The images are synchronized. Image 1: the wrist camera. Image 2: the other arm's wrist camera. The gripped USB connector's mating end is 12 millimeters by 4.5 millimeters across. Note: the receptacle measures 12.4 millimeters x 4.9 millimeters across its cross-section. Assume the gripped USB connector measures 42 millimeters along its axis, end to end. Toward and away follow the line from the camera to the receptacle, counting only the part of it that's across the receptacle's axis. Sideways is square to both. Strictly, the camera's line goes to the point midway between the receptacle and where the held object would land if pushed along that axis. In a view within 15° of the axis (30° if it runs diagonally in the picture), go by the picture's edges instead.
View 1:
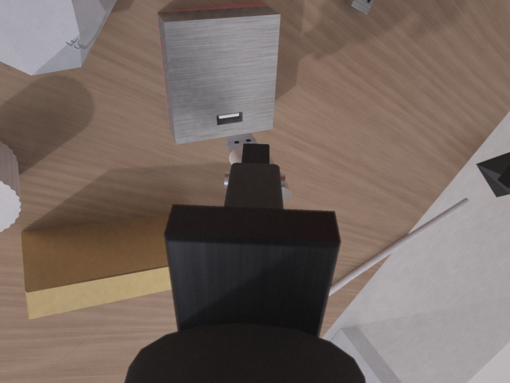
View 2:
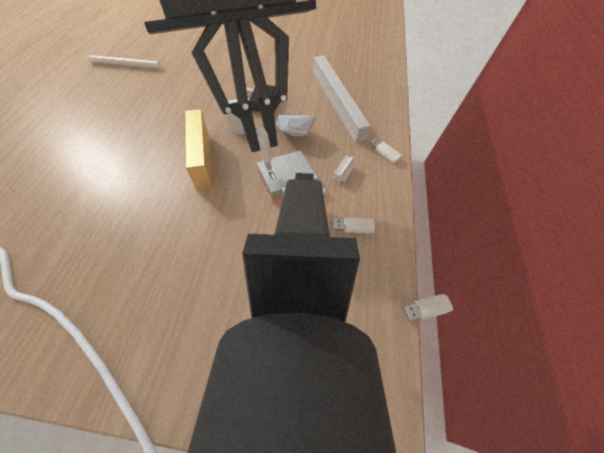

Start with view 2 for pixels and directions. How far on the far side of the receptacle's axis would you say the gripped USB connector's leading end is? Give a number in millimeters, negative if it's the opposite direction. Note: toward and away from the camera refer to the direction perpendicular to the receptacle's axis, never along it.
-0.5

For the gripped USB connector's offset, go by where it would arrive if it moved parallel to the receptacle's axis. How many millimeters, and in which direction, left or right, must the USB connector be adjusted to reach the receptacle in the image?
3.2 mm, right

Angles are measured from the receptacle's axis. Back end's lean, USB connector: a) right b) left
b
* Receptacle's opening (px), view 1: (229, 118)
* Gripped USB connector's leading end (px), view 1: (238, 138)
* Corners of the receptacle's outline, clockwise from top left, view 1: (216, 115), (242, 111), (242, 121), (216, 125)
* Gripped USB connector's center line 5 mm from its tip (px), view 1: (241, 144)
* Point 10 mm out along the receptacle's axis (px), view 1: (236, 128)
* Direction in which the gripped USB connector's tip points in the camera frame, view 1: [-0.33, -0.63, 0.70]
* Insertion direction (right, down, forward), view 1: [-0.35, -0.58, 0.73]
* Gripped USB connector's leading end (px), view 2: (268, 166)
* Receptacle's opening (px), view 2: (272, 175)
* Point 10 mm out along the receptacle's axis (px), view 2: (271, 168)
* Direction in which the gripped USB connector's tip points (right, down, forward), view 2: [0.04, 0.57, 0.82]
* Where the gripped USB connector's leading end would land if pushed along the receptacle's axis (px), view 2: (269, 176)
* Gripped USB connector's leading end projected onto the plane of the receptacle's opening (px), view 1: (229, 124)

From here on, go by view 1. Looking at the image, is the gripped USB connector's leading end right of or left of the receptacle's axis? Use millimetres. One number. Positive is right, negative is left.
-1.9

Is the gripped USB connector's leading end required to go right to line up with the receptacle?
Yes
